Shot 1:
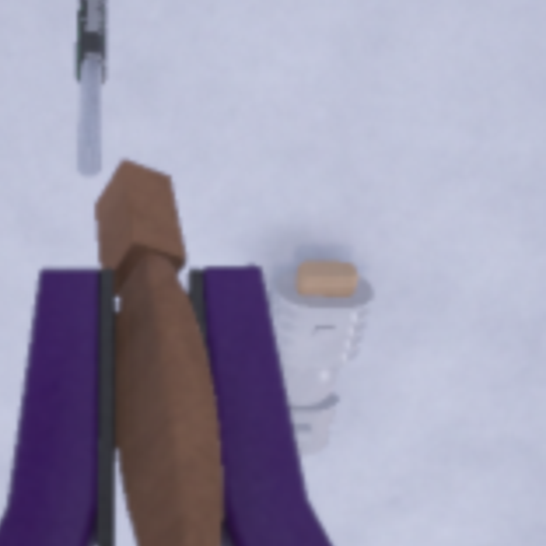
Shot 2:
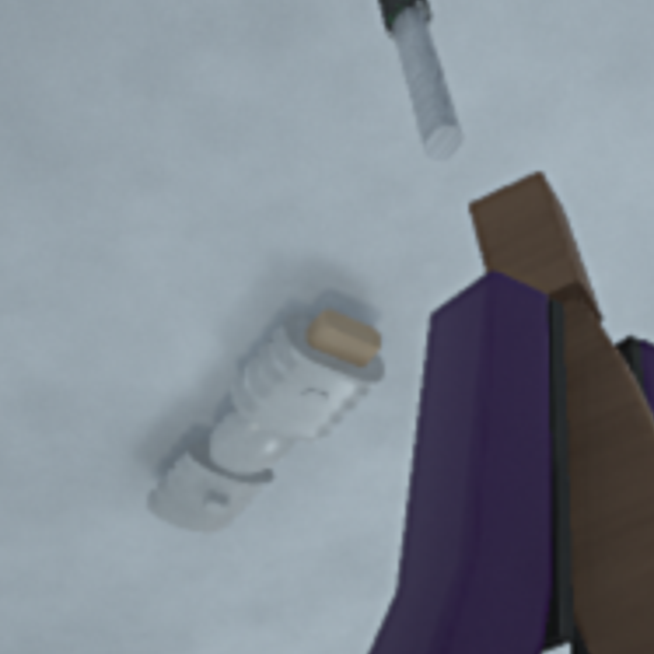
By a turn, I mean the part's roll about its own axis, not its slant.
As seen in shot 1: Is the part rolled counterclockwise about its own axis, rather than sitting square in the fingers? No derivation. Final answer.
no
